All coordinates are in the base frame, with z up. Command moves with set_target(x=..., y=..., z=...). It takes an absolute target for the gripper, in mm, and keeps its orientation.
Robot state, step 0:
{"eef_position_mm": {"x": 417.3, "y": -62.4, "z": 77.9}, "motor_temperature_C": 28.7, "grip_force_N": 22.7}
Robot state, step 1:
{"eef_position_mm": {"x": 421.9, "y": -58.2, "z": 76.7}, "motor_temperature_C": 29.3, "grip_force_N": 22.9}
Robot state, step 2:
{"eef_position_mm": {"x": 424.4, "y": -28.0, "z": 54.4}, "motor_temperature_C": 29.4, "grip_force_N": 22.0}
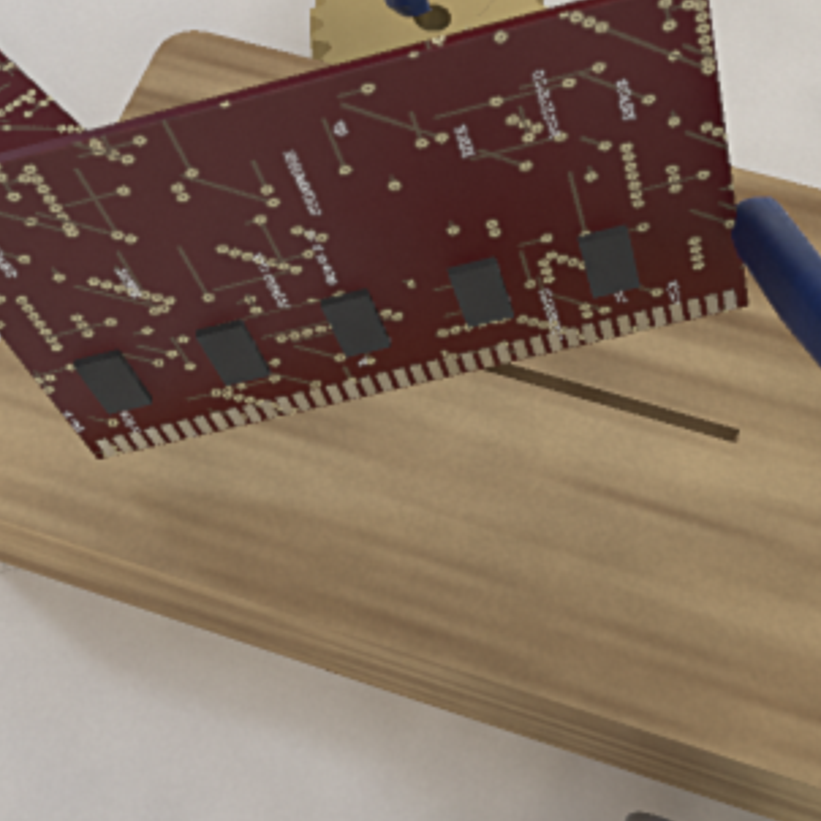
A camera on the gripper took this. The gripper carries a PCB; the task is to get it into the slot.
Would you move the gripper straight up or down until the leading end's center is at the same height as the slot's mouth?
set_target(x=424.4, y=-28.0, z=40.5)
